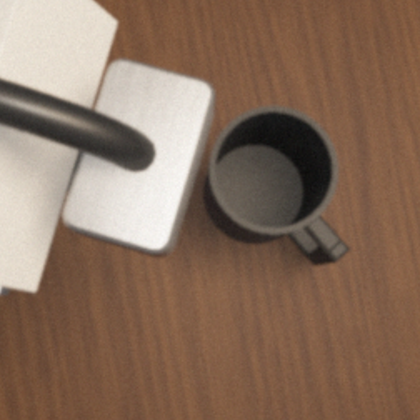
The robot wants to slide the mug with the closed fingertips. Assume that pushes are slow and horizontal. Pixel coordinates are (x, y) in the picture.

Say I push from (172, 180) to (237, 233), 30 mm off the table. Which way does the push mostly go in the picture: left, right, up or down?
right

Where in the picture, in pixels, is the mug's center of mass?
(268, 191)

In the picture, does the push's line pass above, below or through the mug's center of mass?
Below it

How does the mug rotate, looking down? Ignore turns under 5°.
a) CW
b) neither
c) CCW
c
